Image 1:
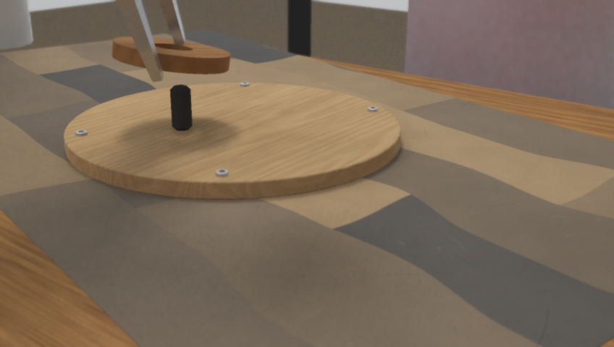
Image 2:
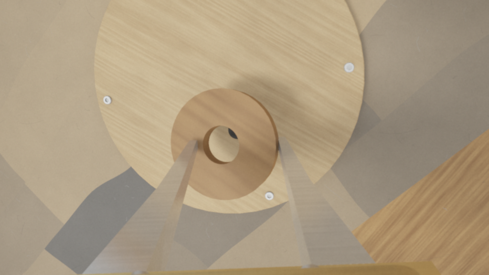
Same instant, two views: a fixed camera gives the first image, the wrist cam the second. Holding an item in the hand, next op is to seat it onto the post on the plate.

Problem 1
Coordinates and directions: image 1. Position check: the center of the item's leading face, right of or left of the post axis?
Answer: Left
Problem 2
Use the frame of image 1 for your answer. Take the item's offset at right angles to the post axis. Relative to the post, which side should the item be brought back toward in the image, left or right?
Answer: Right
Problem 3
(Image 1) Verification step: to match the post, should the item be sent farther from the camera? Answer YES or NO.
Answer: NO
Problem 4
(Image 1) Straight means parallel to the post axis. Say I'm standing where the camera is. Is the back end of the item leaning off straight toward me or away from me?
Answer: Away
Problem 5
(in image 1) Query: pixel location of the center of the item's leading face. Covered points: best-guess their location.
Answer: [171, 62]
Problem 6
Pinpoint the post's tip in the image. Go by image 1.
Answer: [180, 86]
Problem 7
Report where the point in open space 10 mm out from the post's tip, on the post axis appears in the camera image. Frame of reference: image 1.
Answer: [179, 64]
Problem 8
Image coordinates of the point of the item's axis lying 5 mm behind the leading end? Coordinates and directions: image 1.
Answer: [172, 51]
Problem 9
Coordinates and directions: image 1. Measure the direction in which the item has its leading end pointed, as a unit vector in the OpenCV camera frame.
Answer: [-0.14, 0.95, 0.27]
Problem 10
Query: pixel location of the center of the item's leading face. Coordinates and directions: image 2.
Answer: [226, 143]
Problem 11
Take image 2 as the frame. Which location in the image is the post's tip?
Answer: [236, 130]
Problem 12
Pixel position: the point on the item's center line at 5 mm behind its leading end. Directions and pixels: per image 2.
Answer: [222, 144]
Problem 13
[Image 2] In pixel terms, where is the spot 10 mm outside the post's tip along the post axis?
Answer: [231, 134]
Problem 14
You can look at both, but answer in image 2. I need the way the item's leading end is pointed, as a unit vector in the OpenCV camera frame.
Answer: [0.28, -0.09, 0.96]
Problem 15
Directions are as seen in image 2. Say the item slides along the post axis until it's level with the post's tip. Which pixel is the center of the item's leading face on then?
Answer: [231, 139]
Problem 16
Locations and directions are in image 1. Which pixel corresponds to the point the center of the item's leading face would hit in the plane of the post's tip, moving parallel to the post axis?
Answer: [172, 84]
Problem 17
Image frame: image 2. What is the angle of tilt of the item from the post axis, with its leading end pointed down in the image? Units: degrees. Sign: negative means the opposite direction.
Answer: 7
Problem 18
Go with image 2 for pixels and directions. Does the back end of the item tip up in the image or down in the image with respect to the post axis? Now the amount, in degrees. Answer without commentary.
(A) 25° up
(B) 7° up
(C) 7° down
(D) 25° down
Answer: B
